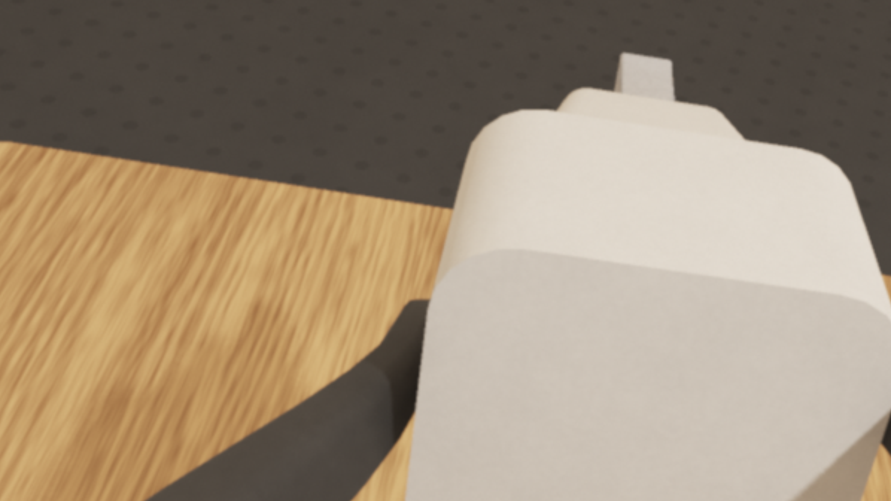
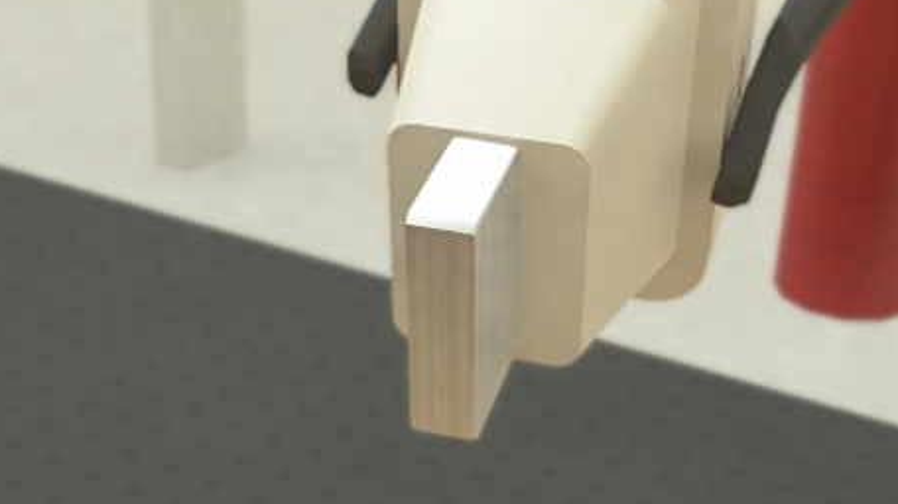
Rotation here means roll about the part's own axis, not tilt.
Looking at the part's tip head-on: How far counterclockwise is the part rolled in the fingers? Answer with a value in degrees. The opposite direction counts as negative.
10

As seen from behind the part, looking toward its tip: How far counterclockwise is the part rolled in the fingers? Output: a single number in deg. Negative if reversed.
-10

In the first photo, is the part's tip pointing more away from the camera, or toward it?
Away
